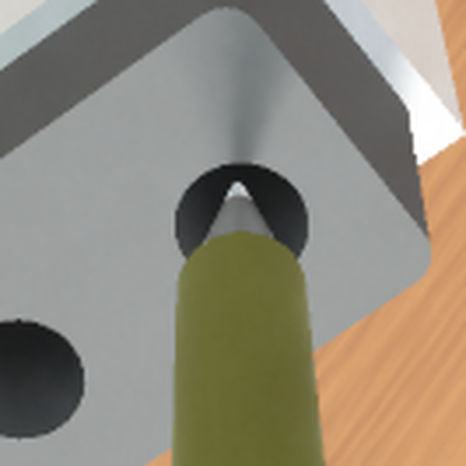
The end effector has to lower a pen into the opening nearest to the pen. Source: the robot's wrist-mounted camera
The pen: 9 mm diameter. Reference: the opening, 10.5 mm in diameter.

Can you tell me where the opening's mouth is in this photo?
(241, 225)

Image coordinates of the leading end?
(237, 187)

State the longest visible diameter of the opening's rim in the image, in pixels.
135 px

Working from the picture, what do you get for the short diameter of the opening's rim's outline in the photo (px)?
123 px

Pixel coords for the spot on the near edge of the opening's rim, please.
(245, 163)

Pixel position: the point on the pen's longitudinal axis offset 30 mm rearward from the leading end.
(245, 387)

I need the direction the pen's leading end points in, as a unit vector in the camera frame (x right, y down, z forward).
[-0.03, -0.25, 0.97]

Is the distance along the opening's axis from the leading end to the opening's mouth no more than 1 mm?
Yes

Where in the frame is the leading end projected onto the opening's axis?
(241, 226)

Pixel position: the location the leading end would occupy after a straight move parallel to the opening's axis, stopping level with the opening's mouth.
(237, 186)

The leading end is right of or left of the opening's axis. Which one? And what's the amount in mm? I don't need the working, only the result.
0 mm

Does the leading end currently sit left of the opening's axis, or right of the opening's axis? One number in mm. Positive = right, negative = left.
0

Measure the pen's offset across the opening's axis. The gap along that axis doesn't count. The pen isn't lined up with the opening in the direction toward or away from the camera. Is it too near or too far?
Too near

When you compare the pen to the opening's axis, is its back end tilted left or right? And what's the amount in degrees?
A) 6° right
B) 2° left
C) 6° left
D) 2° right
D

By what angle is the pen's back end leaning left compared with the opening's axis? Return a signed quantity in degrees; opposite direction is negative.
-2
